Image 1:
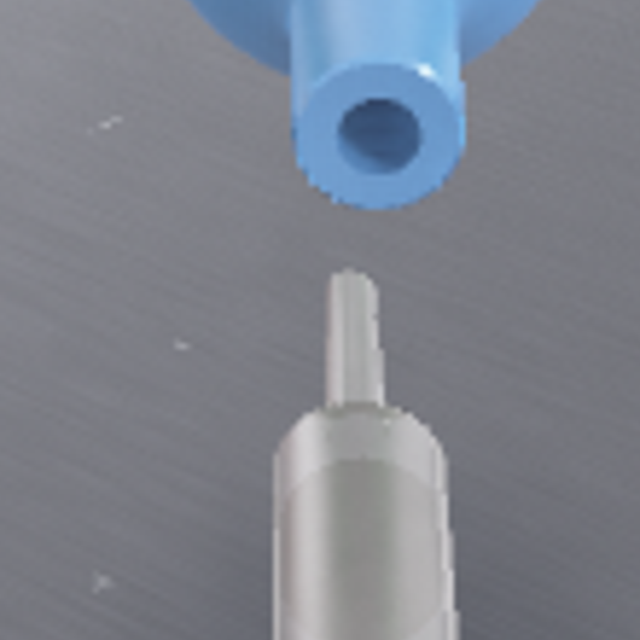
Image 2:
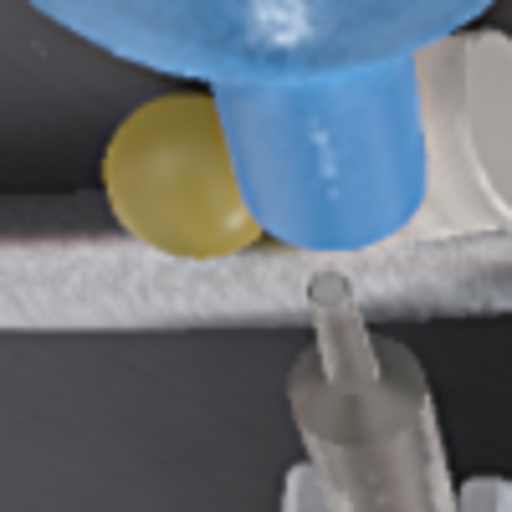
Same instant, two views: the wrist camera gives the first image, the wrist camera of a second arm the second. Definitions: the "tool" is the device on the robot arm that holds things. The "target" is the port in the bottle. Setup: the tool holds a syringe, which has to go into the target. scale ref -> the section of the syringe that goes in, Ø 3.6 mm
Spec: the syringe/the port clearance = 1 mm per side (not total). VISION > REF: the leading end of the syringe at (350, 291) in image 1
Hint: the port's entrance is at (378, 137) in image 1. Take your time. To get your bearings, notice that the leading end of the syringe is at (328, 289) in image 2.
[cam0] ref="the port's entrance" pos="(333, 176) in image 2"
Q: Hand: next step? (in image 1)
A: Tilt the syringe's rear end 2° to the near side, pivoting on its leading end. Move the syringe 2 mm right. Then slide it straight in.
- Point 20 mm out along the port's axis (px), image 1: (387, 306)
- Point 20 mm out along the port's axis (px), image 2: (364, 321)
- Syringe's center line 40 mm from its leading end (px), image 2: (388, 490)
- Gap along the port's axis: 17 mm
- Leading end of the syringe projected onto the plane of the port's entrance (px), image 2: (299, 163)
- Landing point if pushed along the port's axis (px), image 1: (345, 148)
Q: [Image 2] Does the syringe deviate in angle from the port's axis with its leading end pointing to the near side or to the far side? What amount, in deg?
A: Near side, 2°
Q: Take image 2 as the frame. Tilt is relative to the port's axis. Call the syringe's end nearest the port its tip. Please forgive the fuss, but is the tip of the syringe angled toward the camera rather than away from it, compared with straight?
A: Yes
